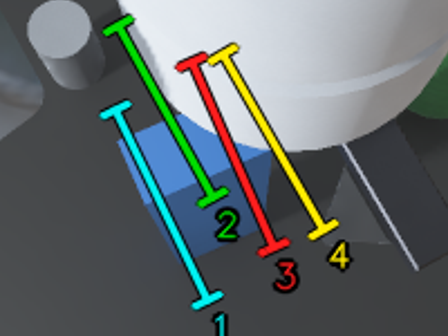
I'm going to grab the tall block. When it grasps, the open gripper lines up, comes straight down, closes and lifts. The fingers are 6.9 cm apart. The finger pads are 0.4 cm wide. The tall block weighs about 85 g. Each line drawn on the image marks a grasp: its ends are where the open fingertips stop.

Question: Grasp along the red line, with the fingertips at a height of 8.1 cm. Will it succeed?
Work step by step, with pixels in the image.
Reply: Open fingertips: (192, 62) and (273, 247)
Way in: clear.
The fingers overlap it by 4.3 cm from their tips.
Width at the pads: 2.0 cm
Once gripped, the pads press on it head-on.
Weight: about 85 g
Center of mass: (205, 193), 1.3 cm horizontally from the middle of where it's gripped
The pads can hold that.
Answer: Yes
